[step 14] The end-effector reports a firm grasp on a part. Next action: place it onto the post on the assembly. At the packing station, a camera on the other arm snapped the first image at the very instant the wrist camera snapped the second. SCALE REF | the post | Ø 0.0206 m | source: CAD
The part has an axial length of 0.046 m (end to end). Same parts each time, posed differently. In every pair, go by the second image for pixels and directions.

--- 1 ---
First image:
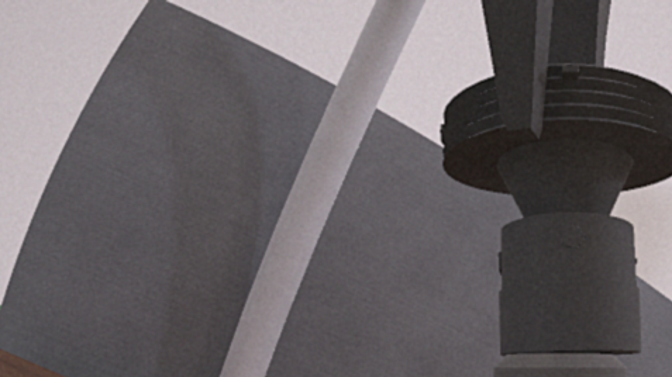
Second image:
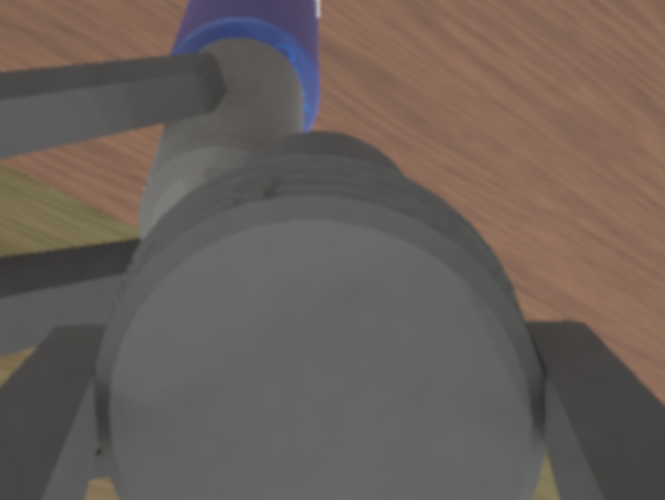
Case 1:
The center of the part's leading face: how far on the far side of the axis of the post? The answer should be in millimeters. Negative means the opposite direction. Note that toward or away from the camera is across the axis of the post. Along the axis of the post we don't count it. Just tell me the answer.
-1.8
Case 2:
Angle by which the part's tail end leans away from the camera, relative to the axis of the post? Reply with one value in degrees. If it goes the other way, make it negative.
-1

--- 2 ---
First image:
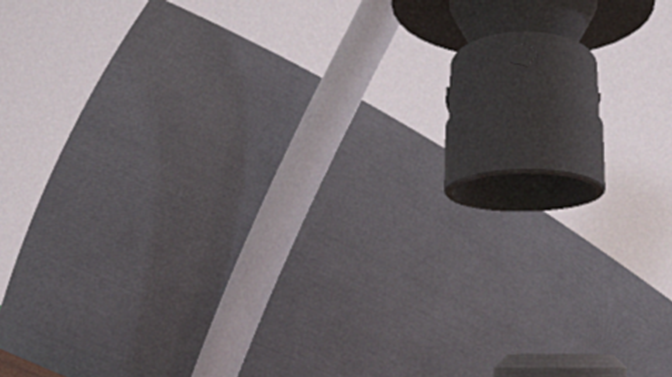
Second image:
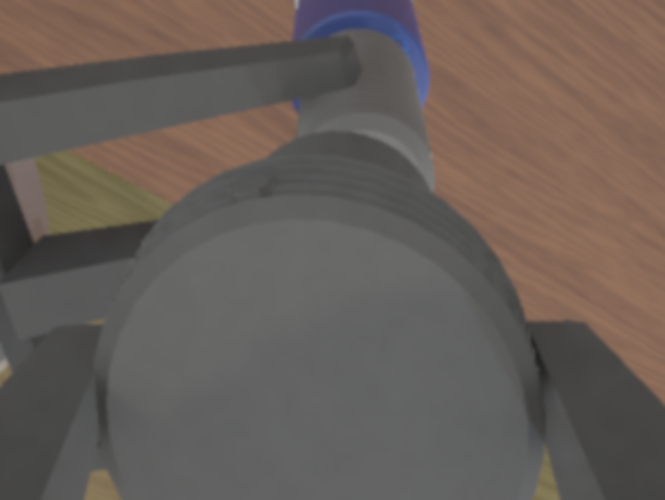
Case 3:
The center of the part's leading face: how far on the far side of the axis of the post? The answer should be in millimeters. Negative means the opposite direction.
-4.7
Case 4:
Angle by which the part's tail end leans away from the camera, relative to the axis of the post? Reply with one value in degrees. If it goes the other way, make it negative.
0

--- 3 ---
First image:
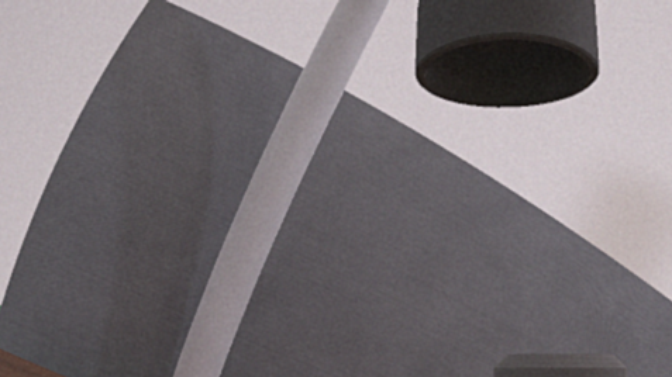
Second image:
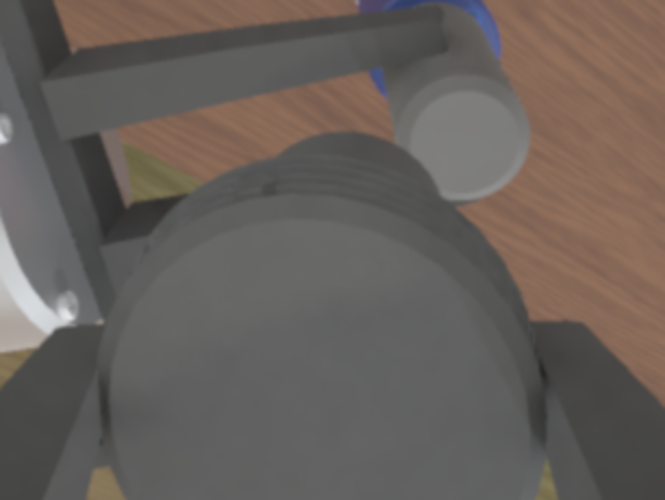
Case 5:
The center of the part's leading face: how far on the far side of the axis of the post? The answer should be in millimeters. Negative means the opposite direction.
-6.7
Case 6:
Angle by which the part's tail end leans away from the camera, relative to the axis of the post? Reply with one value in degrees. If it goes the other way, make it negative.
-1
